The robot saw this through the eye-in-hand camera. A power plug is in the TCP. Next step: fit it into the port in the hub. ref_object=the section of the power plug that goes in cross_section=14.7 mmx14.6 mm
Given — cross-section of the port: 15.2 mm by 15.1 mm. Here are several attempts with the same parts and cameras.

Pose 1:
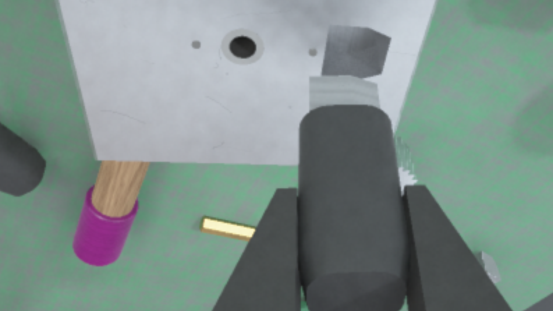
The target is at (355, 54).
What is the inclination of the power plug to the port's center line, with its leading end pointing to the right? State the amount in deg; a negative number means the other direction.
4
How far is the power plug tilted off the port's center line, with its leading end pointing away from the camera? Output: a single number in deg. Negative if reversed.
4

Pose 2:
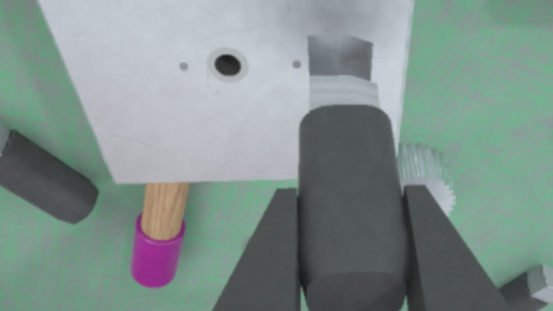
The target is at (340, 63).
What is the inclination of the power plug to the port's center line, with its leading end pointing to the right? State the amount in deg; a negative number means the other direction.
0
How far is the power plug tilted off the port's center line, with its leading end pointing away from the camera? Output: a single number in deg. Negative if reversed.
0
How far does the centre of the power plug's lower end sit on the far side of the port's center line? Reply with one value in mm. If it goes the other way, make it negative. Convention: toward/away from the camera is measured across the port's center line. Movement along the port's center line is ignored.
0.0

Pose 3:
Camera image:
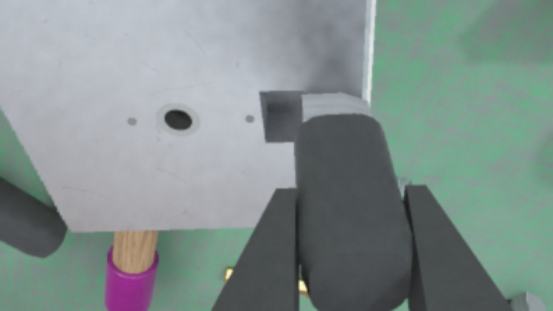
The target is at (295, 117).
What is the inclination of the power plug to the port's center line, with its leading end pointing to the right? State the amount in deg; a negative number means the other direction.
-3
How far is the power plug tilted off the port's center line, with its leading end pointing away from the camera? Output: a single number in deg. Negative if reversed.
9
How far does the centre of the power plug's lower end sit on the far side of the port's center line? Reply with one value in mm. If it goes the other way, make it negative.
0.2

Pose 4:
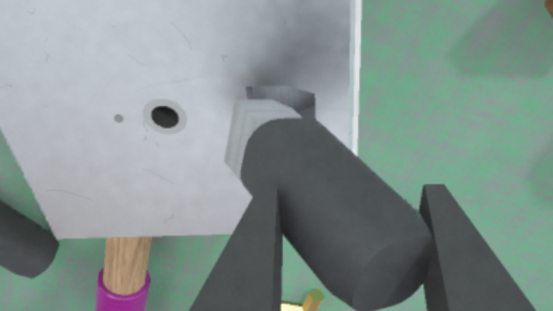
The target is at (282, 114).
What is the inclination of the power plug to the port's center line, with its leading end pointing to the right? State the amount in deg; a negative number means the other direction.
-29
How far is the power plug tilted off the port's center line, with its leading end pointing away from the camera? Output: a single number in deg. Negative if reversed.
7

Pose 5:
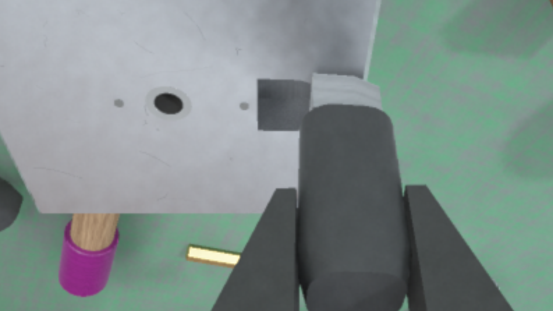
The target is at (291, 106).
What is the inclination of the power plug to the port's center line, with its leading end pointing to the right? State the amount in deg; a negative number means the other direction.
2
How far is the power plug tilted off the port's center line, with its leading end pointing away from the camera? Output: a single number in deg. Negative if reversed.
3
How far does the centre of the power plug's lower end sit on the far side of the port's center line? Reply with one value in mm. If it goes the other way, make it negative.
-0.8

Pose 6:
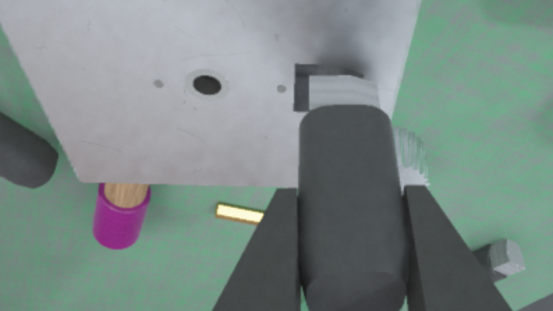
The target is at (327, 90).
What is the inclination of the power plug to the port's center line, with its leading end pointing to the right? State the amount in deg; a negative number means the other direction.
-1
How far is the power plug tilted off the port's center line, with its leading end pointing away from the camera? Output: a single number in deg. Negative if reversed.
9
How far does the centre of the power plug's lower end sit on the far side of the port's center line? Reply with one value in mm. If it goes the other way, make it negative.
0.4
